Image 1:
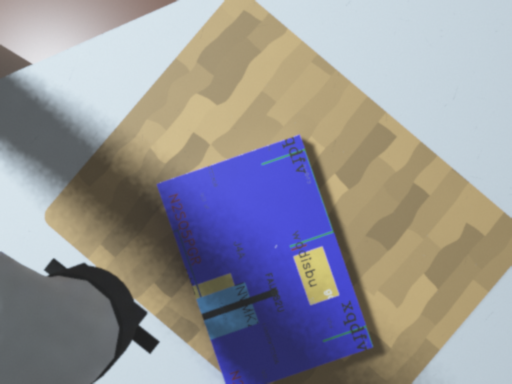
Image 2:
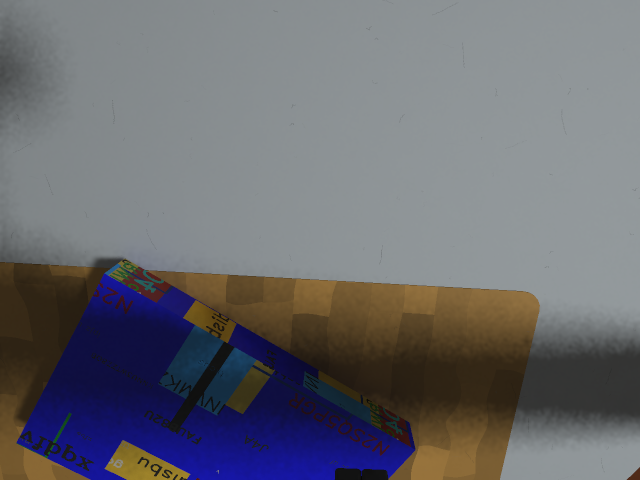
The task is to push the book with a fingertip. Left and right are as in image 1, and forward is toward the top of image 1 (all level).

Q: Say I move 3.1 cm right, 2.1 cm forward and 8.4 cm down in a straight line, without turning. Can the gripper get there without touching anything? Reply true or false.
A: true
